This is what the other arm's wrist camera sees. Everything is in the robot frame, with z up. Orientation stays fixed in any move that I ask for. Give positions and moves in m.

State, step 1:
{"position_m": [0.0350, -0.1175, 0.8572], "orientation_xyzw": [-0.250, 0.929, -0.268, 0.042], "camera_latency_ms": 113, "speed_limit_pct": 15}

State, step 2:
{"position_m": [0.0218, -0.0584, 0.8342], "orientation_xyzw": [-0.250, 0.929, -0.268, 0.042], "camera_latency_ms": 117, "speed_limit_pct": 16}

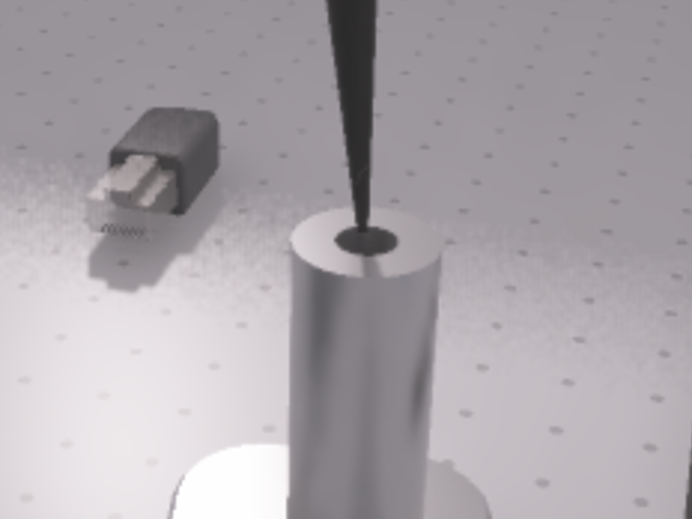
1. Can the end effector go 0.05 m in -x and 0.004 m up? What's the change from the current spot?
[-0.0500, 0.0000, 0.0040]
